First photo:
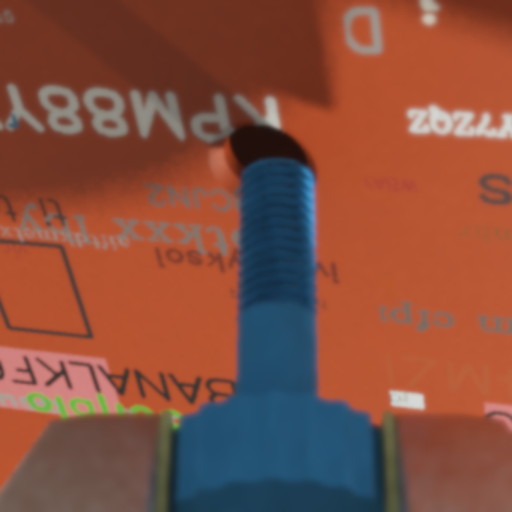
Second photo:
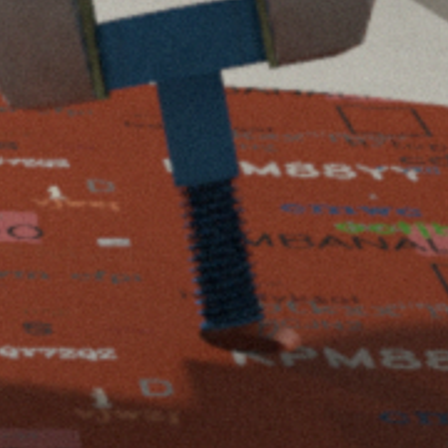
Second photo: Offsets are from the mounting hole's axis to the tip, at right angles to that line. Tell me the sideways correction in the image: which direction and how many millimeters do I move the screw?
Right, 1.5 mm

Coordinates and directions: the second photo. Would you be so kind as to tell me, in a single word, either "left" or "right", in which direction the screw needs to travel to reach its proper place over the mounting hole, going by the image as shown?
right

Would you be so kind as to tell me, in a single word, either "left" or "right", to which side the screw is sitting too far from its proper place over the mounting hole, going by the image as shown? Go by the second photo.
left

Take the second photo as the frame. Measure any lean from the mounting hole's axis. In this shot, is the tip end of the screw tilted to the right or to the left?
It's tilted to the right.

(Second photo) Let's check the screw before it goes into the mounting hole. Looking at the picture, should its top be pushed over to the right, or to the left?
Right

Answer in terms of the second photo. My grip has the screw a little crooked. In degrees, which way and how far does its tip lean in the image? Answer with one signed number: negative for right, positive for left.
-14.7°

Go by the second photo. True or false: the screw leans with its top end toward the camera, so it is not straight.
False
